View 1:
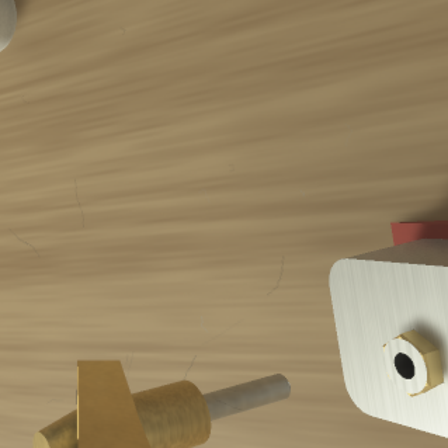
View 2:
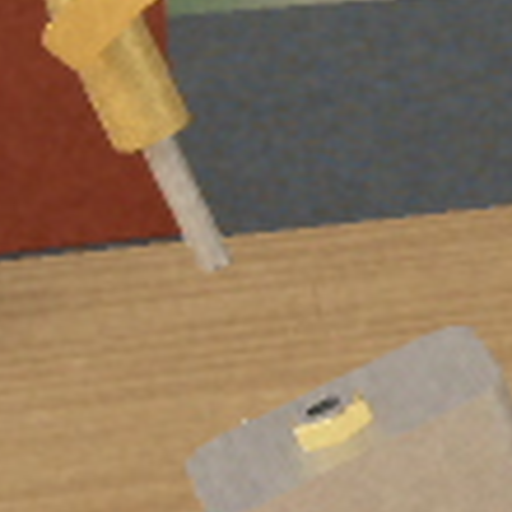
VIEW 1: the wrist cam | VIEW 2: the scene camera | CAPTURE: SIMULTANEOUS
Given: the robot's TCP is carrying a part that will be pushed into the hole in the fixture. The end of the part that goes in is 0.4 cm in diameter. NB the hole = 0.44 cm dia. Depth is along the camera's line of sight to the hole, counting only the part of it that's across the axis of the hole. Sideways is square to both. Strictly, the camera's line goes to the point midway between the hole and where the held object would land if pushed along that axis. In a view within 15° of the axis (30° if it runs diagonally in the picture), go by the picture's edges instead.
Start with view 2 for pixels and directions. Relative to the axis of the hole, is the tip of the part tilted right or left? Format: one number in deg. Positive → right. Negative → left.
-1
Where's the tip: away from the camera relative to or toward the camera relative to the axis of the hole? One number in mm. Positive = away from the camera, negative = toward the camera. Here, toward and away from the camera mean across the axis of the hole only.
1.4
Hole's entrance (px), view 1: (404, 365)
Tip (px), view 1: (284, 385)
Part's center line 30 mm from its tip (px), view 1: (123, 431)
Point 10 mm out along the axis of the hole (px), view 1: (359, 380)
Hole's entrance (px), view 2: (323, 406)
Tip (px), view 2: (216, 265)
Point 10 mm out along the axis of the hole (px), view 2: (289, 337)
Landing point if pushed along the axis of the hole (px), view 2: (292, 417)
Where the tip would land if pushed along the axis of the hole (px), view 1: (385, 353)
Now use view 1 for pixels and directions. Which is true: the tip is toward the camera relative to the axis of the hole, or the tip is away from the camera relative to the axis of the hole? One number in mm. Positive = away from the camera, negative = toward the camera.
3.1
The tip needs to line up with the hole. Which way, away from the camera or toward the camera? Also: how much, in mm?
Toward, 3.1 mm
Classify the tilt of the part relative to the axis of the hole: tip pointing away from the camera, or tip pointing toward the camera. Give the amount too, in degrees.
Away, 1 deg
